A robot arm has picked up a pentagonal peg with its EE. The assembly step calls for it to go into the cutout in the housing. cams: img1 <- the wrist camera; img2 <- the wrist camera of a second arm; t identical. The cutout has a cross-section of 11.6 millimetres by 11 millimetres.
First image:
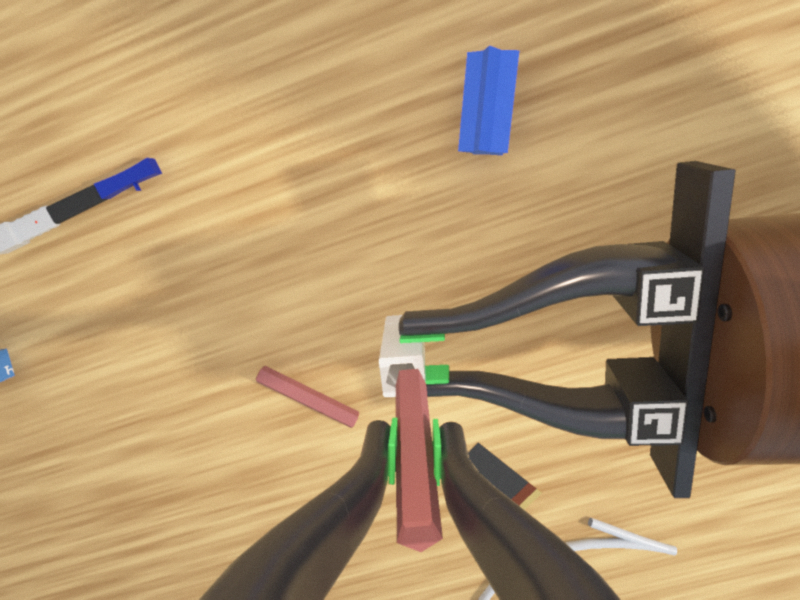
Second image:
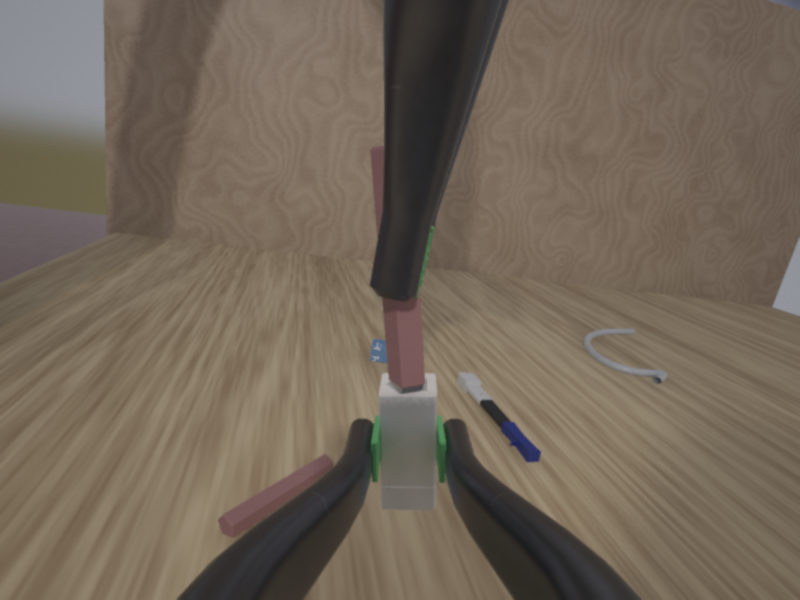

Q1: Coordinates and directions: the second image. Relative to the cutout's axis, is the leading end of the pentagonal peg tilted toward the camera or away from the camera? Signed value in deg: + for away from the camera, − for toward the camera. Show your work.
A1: Leading end at (408, 381)
10 mm back along its center line: (406, 345)
If it were straight, that would be at (408, 344)
The difference has a component of 0.6 px toward the camera
At about 1.42 px/mm, that's 0.6 / 1.42 = 0.4 mm
Its tail end leans asin(0.4 / 10) = 2° that way, so its leading end points away from the camera
Answer: 2

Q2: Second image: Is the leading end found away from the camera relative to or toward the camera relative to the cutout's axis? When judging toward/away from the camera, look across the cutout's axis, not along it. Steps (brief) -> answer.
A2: The second image: leading end at (408, 381), cutout at (408, 384)
The first image: leading end at (410, 379), cutout at (402, 376)
Let g be the gap along the axis, d the offset away from the second image's camera, and s the offset to the right in the second image
s ≈ 0.1 mm
In the second image it looks 0.8 mm out along the axis: 0.9 g + 0.43 d = 0.8
In the first image it looks 2.4 mm across the axis (right is positive): -0.99 d - 0.17 s = 2.4
Solving: g = 2.1 mm, d = -2.4 mm
Answer: Toward
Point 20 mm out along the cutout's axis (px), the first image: (400, 413)
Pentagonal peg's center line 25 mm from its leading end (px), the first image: (413, 431)
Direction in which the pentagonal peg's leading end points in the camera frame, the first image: [-0.01, -0.42, 0.91]
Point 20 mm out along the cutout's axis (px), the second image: (408, 311)
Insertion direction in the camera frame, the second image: [0.01, 0.96, 0.26]
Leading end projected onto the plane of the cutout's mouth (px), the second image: (408, 388)
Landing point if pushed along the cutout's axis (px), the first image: (410, 375)

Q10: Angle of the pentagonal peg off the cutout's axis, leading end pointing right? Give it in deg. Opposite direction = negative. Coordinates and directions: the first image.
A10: -3

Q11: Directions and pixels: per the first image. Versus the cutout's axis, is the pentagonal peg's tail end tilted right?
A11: Yes

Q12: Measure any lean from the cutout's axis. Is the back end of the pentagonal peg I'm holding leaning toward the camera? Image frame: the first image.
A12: No.

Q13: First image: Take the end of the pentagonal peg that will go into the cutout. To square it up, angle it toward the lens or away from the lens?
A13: Away from the lens
